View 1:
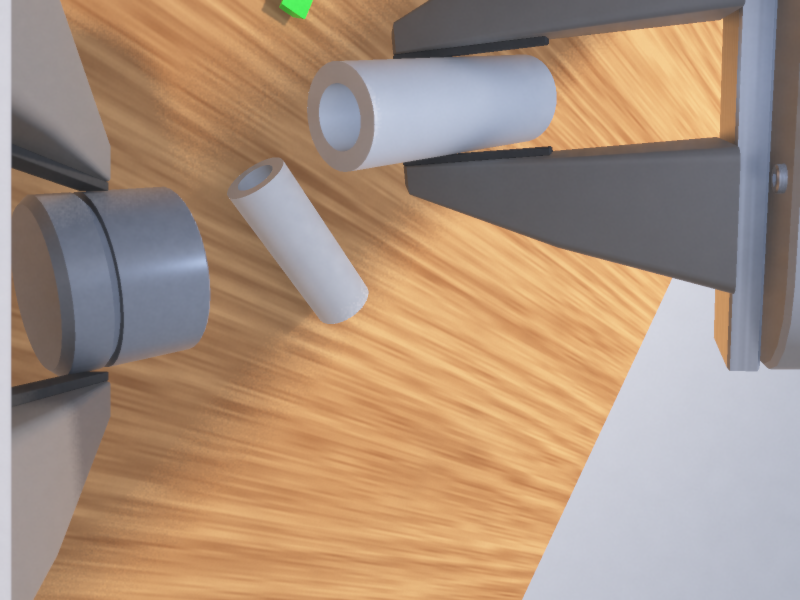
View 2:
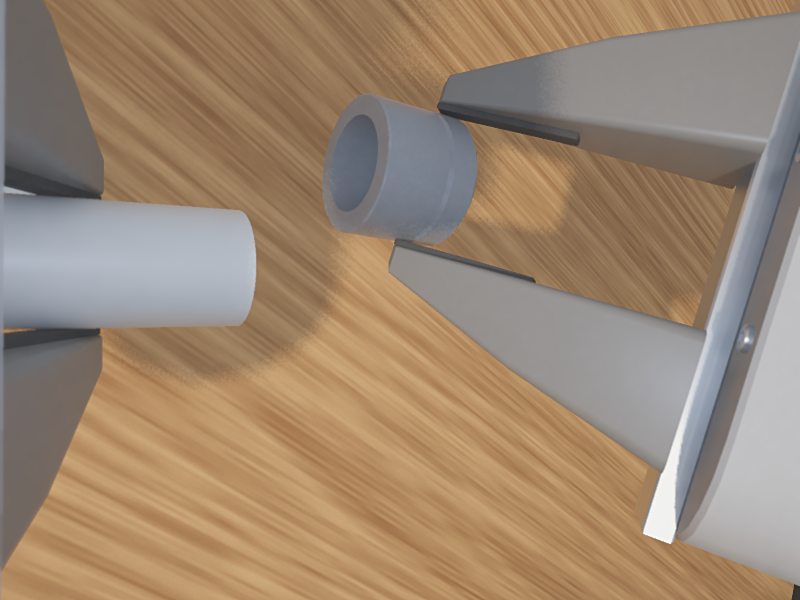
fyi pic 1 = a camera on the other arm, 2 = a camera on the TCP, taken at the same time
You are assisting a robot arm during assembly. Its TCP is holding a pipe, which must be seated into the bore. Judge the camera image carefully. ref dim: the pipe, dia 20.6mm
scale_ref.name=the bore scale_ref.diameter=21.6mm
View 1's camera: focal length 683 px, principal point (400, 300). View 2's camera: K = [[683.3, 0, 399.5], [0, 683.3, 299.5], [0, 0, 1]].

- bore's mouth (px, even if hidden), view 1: (173, 268)
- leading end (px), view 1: (339, 117)
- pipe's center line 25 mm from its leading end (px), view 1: (430, 108)
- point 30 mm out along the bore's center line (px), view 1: (305, 250)
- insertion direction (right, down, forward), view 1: [-0.75, 0.16, -0.65]
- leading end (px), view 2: (236, 268)
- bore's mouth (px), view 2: (352, 163)
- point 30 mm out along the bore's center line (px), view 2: (219, 133)
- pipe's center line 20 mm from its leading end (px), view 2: (116, 264)
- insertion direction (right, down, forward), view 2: [0.84, 0.09, 0.54]
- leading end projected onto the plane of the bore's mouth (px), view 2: (377, 285)
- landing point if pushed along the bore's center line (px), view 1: (195, 116)
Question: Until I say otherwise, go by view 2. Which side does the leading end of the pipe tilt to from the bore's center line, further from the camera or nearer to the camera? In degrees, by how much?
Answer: 0°
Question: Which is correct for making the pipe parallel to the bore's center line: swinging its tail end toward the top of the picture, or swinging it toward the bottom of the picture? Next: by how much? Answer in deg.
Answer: 5° up
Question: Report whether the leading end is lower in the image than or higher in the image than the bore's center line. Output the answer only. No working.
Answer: lower
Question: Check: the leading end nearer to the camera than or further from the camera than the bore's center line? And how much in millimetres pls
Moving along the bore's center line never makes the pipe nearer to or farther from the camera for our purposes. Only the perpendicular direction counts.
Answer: 19 mm nearer
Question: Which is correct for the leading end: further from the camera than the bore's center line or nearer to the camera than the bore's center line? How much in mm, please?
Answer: 19 mm nearer
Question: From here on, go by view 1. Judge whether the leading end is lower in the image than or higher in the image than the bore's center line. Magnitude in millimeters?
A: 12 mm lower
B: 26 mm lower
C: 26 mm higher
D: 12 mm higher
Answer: C
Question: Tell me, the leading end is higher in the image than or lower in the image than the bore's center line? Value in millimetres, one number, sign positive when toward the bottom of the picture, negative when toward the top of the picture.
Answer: -26
